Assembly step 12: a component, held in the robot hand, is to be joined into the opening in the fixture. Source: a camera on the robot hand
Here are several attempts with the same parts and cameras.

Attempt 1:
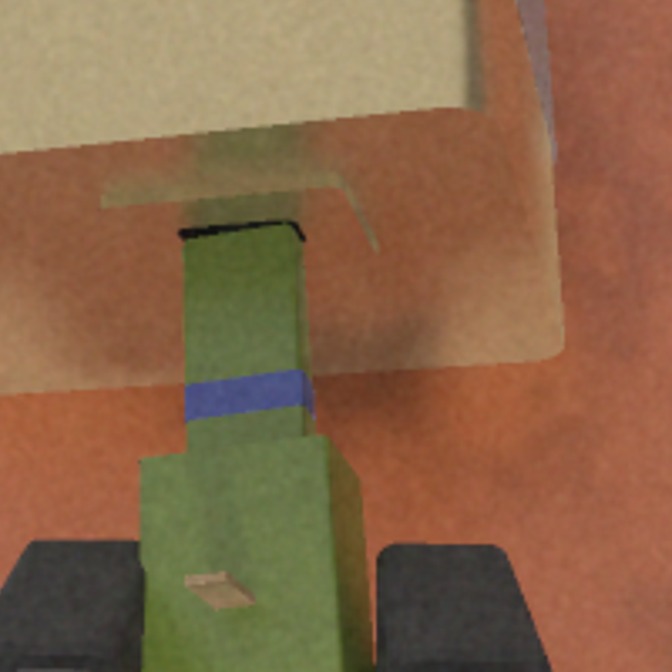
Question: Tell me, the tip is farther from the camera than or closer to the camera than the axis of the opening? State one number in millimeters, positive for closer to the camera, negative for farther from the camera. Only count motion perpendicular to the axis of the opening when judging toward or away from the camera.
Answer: 0
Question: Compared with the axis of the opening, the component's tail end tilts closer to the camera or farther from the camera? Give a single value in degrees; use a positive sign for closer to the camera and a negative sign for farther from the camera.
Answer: 1
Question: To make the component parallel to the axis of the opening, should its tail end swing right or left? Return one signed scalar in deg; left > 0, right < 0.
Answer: 4
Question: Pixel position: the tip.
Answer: (242,241)
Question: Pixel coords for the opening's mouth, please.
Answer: (242,236)
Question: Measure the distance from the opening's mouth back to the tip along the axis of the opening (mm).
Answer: 0 mm

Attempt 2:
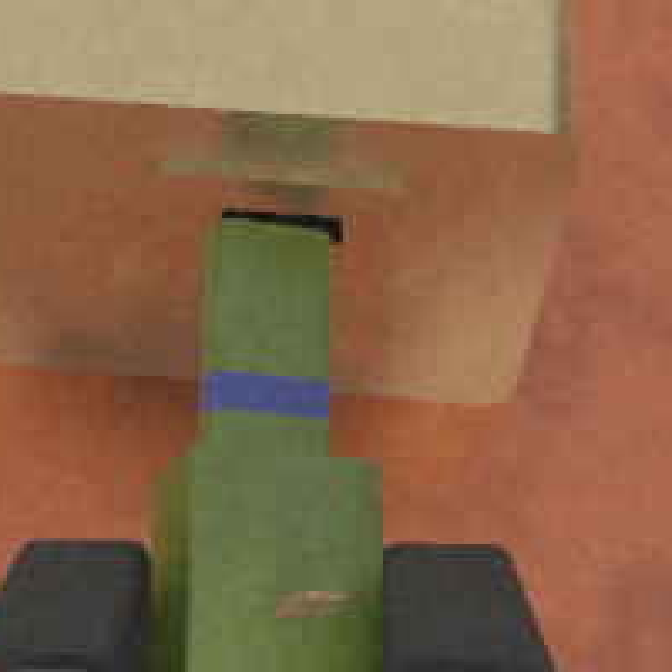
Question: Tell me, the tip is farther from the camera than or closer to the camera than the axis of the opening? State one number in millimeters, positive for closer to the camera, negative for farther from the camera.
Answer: 3
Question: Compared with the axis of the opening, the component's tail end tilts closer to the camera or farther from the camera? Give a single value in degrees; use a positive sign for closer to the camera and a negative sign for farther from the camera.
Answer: -6
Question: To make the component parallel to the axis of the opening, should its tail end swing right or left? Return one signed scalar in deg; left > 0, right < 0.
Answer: 5
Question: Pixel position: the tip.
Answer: (268,232)
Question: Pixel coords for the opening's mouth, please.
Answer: (281,227)
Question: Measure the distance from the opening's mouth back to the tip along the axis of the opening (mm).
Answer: 2 mm

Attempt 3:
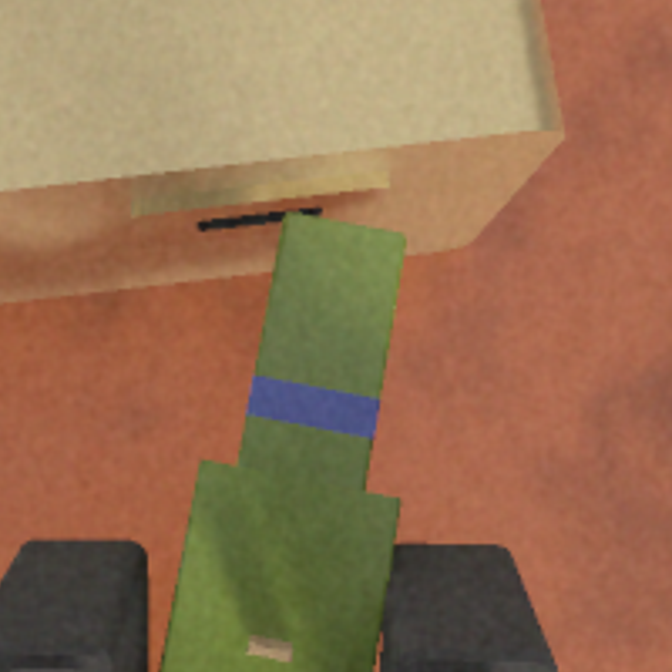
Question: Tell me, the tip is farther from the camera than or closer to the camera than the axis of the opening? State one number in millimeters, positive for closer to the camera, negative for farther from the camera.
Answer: 7
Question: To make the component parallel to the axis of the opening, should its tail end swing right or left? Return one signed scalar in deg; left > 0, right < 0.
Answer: -18
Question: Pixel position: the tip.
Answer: (345,227)
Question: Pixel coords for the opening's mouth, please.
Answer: (259,219)
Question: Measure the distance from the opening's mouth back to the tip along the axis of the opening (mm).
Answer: 3 mm

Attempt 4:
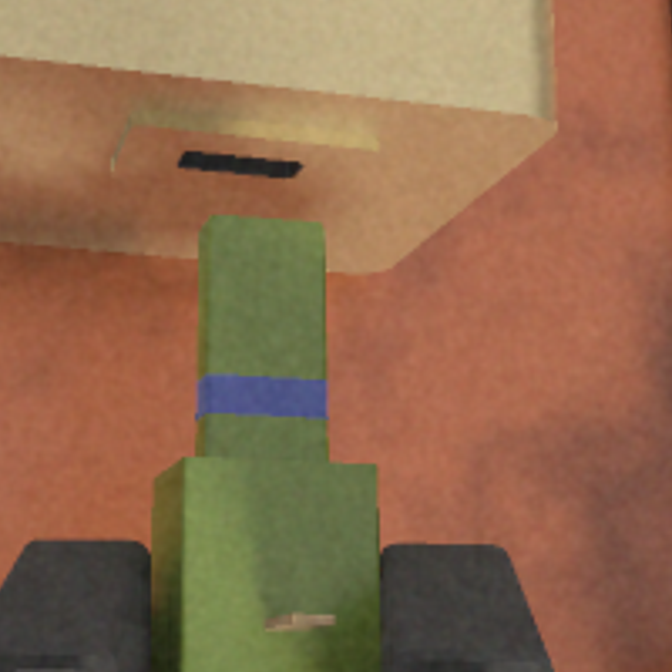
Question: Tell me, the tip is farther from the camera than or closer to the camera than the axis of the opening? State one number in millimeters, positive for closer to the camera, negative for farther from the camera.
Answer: 4
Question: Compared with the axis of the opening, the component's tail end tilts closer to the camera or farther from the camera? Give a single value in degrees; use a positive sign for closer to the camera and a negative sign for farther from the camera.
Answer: 1
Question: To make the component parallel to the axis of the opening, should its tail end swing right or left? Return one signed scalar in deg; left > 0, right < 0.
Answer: 2
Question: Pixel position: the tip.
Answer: (261,225)
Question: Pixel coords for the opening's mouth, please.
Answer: (239,165)
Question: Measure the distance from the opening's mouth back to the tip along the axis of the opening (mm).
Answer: 6 mm
